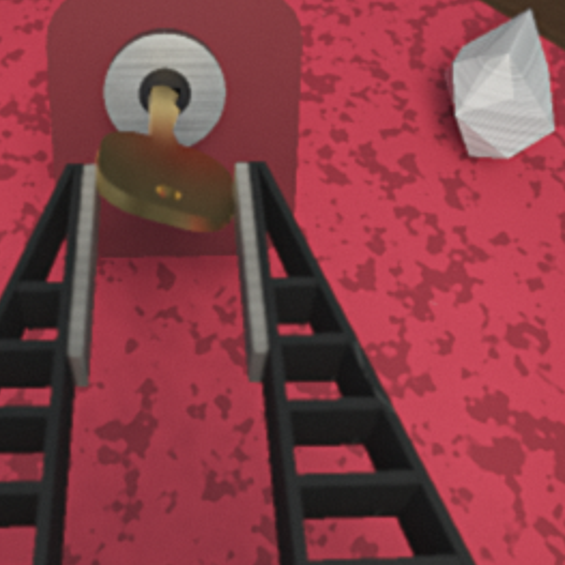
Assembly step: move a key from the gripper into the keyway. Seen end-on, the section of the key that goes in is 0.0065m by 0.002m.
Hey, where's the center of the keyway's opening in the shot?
[164, 93]

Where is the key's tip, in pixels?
[164, 90]

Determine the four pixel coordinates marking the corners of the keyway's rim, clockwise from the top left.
[149, 88], [180, 88], [180, 99], [149, 99]

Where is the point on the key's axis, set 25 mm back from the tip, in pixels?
[165, 136]

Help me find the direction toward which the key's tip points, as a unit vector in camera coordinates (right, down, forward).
[-0.03, -0.42, 0.91]

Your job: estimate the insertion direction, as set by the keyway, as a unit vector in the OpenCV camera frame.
[-0.03, -0.30, 0.95]

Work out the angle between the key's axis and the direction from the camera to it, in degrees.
21.8

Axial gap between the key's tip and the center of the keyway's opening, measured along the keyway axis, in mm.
Hard to tell when looking along the axis: about 0 to 8 mm. A look from the side would settle it.

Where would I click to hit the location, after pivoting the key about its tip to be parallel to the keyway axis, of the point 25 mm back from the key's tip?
[165, 122]

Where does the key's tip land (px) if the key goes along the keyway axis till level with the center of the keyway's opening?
[164, 87]

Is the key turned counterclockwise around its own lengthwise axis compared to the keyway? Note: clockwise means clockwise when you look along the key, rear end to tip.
No

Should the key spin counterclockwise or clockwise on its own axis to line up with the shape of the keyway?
Counterclockwise

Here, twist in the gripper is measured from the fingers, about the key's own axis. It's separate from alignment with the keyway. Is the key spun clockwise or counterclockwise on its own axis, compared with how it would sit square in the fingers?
Clockwise

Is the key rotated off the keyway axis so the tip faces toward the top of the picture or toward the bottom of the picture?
Up

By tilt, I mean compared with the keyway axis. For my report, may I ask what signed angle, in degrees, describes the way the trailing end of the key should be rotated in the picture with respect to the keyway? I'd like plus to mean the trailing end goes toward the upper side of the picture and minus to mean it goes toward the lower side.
+7.1°

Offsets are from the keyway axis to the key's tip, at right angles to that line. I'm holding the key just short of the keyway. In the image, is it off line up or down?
up

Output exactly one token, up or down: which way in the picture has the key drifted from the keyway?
up
